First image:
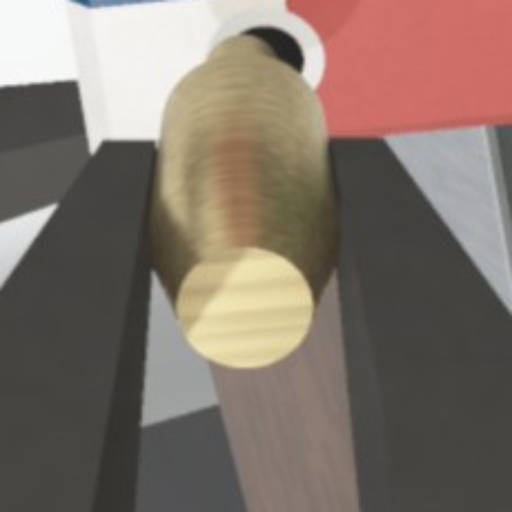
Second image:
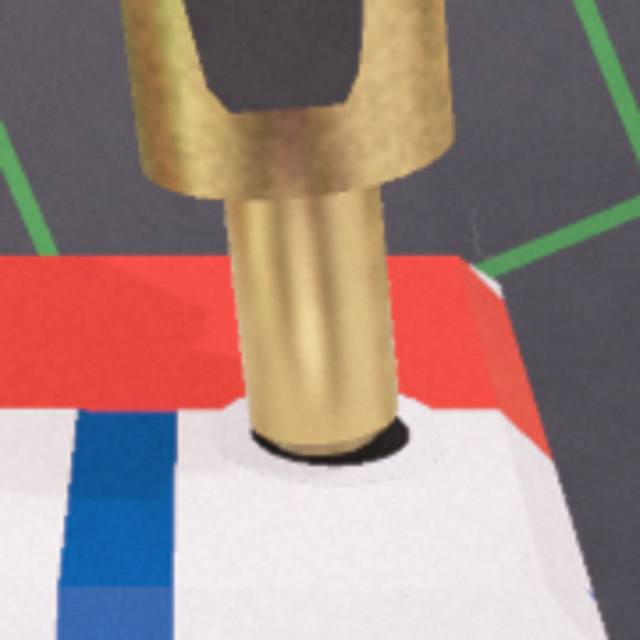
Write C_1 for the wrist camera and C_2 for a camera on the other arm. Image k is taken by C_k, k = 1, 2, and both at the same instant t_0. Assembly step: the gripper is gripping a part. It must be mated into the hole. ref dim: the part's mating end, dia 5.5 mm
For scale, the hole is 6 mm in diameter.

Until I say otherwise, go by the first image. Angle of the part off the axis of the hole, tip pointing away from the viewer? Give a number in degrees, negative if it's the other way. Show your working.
If it were straight, the part would be seen about 29° from end-on
It's seen about 22° from end-on
Its back end leans 29 - 22 = 7° toward the viewer, so its tip points away from the viewer
So: 7
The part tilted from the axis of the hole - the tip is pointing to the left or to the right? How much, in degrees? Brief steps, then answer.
Tip at [241, 65]
30 mm back along its center line: [244, 277]
If it were straight, that would be at [246, 331]
The difference has a component of 0.4 px to the left
At about 18.26 px/mm, that's 0.4 / 18.26 = 0.0 mm
Its back end leans asin(0.0 / 30) = 0° that way
So: 0°
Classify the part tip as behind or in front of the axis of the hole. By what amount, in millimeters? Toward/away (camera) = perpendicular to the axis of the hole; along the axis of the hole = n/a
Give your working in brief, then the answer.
The first image: tip at [241, 65], hole at [264, 61]
The second image: tip at [326, 432], hole at [330, 433]
Let g be the gap along the axis, d the offset away from the first image's camera, and s the offset to the right in the first image
s ≈ -1.6 mm
In the first image it looks 0.3 mm out along the axis: 0.48 g + 0.87 d + 0.01 s = 0.3
In the second image it looks 0.0 mm out along the axis: 0.91 g - 0.01 d + 0.42 s = 0.0
Solving: g = 0.7 mm, d = 0.0 mm
So: 0.0 mm
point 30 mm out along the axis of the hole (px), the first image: [275, 323]
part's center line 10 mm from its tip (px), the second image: [299, 173]
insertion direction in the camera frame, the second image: [0.00, 0.93, 0.37]
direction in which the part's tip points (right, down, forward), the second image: [0.12, 0.92, 0.36]
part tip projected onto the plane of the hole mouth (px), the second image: [325, 451]
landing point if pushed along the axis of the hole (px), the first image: [241, 60]
